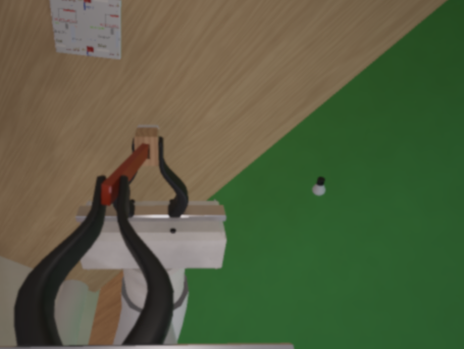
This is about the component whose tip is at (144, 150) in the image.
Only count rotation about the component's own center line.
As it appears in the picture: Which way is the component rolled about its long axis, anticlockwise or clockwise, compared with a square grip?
Clockwise

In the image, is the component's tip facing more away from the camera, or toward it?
Away
